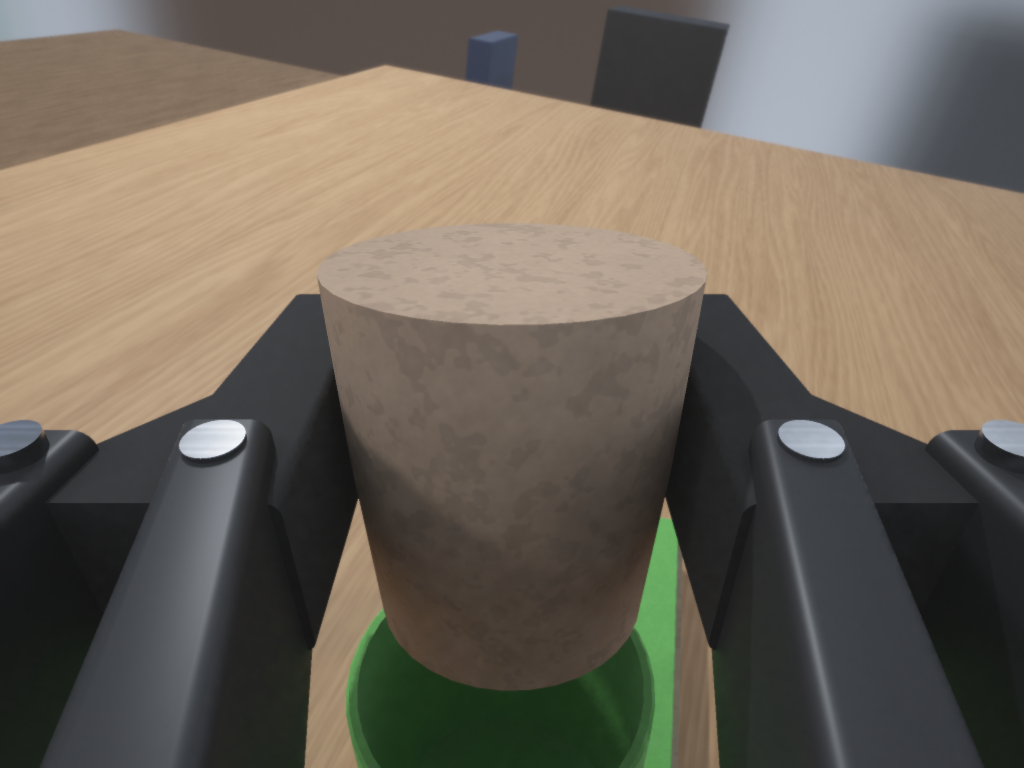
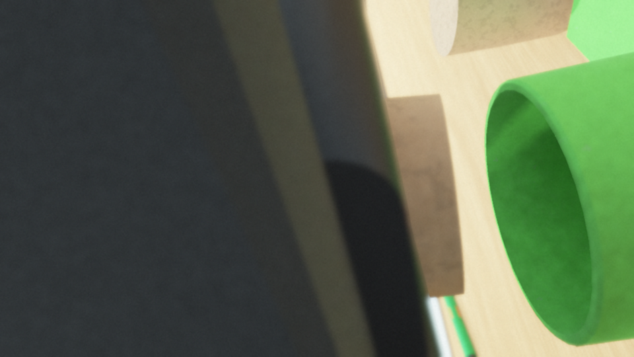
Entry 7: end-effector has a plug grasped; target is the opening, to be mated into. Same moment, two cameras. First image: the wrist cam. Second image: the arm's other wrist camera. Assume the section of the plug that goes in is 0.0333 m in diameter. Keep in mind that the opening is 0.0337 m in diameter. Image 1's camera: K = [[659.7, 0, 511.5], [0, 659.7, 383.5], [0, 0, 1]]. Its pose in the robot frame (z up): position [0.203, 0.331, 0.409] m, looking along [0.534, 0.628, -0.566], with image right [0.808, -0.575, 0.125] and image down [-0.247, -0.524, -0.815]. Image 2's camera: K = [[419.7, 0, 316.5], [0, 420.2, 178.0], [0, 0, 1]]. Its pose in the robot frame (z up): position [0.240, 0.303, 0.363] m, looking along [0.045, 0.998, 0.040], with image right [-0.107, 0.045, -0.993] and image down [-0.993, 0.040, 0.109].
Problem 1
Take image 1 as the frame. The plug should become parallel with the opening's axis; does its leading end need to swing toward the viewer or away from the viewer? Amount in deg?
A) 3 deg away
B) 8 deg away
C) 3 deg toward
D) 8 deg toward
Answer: B
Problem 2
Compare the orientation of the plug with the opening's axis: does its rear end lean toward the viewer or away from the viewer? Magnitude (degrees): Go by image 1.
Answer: 8 deg away
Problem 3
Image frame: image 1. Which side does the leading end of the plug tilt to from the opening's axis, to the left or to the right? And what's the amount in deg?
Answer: 0 deg
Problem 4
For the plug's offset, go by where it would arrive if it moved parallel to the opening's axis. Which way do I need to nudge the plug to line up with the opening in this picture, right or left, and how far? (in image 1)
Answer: Left, 1 mm
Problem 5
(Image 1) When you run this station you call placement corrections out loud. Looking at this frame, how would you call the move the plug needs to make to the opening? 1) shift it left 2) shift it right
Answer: 1
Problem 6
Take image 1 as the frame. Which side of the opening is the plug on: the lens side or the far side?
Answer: the far side
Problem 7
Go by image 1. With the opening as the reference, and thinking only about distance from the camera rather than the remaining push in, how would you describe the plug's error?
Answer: Further from the camera than the target
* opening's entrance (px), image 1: [500, 670]
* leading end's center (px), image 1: [511, 584]
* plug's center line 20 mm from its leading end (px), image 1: [511, 436]
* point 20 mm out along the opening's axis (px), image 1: [499, 553]
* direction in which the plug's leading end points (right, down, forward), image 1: [0.00, 0.91, 0.42]
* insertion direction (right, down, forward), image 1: [0.00, 0.84, 0.55]
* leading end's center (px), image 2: [450, 192]
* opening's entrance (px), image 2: [525, 208]
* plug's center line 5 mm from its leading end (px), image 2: [416, 196]
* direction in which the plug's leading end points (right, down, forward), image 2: [0.96, -0.11, -0.25]
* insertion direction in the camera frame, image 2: [0.97, -0.20, -0.13]
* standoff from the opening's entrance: 9 mm
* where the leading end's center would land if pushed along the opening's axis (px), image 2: [511, 181]
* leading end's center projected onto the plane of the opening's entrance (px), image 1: [511, 632]
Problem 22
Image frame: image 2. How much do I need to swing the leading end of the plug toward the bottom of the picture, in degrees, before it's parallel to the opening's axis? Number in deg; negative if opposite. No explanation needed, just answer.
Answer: -5
